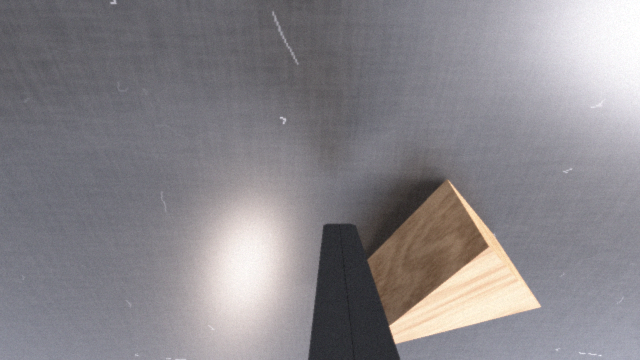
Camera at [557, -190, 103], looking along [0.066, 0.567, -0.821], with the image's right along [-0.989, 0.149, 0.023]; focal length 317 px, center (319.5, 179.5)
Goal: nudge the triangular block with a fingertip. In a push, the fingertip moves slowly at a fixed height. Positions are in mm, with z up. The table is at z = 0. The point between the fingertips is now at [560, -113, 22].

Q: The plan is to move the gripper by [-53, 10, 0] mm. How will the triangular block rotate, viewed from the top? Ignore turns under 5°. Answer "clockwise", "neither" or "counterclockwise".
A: clockwise

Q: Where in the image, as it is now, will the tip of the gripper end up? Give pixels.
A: [489, 232]

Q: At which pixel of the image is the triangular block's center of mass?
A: [438, 267]
